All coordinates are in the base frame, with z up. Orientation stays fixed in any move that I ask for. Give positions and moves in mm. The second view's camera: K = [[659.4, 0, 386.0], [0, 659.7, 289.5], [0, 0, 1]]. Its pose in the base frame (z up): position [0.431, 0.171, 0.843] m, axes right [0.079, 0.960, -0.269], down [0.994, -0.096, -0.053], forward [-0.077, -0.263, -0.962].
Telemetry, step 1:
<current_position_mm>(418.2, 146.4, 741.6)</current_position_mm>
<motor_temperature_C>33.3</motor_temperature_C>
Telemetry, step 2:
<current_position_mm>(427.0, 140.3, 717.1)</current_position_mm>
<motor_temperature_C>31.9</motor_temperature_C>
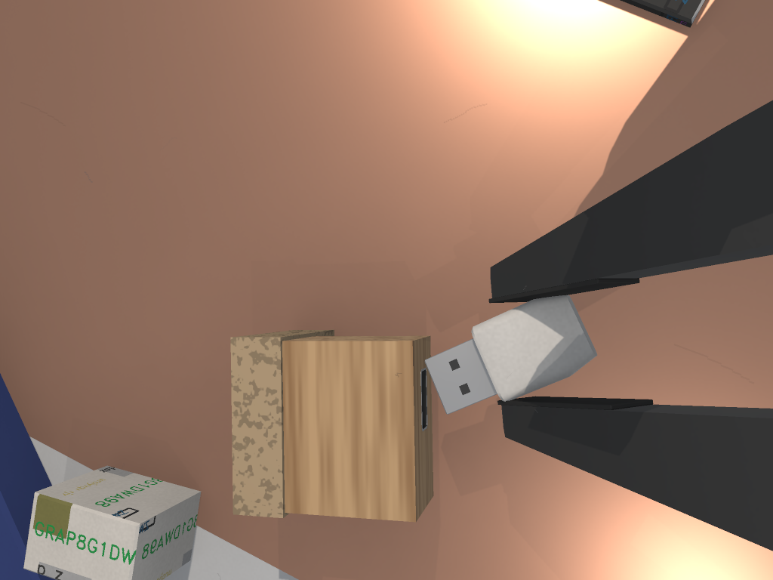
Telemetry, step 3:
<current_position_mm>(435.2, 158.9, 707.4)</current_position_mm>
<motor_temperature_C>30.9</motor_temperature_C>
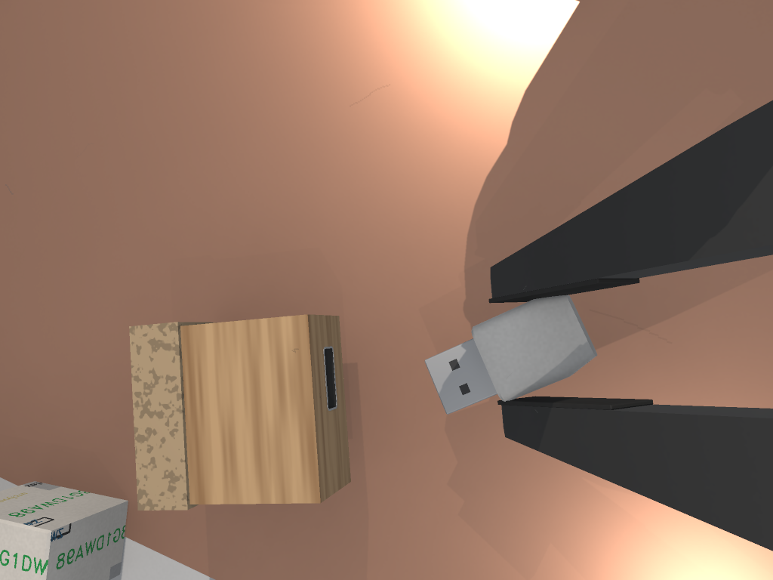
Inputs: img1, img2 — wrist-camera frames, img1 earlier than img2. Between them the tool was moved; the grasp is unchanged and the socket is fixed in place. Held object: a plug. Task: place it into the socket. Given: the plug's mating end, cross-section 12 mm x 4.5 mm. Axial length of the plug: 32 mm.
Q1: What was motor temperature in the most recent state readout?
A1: 30.9 C

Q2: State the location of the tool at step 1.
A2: (418.2, 146.4, 741.6)
